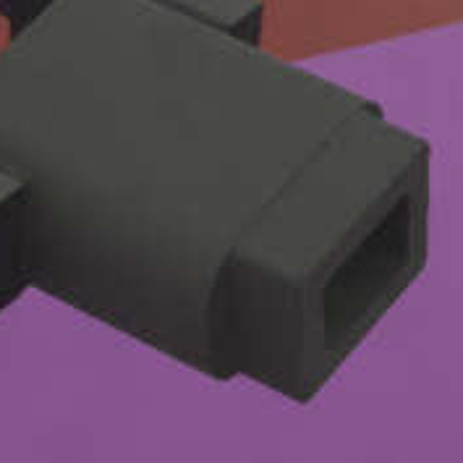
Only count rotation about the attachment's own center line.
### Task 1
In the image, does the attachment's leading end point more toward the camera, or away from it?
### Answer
toward
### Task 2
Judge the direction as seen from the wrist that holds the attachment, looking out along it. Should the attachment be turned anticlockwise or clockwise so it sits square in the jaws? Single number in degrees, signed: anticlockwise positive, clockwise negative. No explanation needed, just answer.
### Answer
11
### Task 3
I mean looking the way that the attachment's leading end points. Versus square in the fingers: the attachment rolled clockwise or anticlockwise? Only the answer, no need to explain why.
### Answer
clockwise
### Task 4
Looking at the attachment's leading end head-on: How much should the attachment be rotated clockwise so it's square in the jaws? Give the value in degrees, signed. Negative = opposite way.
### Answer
11
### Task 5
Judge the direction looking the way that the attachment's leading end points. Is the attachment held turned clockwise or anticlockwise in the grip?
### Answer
clockwise
